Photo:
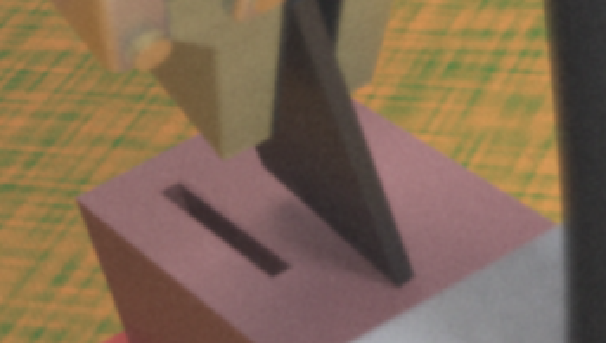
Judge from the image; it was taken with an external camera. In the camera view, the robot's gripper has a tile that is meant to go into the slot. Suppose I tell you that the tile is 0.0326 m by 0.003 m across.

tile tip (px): (337, 220)
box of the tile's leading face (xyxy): [263, 155, 415, 289]
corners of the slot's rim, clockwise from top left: (158, 188), (177, 178), (292, 263), (272, 275)
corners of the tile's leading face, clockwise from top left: (263, 167), (279, 155), (415, 276), (399, 289)
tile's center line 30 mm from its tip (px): (285, 91)
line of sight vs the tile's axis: 38.4°
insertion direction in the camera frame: [0.10, 0.79, 0.61]
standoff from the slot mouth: 0.0040 m
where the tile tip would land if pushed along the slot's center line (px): (343, 242)
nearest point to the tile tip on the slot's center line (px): (216, 204)
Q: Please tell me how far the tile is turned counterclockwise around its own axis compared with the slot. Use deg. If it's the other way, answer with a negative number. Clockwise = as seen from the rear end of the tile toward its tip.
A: 0.0
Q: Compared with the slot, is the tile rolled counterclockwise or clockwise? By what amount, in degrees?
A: 0.0°
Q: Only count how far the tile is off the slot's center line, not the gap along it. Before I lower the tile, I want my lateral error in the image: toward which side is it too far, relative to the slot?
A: The right.
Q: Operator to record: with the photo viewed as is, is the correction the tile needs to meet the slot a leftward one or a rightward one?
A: Leftward
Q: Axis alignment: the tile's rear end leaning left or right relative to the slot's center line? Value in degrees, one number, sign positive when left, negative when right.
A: 5.0
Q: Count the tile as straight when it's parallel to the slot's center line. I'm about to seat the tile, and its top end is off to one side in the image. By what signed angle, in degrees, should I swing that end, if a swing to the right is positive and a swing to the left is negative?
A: 5.0°
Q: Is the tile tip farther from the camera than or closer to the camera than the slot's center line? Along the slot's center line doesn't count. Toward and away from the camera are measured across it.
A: closer
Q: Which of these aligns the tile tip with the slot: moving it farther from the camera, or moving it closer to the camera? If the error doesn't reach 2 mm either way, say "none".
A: farther
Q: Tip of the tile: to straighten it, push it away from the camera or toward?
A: Toward
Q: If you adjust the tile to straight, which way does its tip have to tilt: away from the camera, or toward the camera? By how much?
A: Toward the camera, 16.4 degrees
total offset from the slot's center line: 0.0207 m
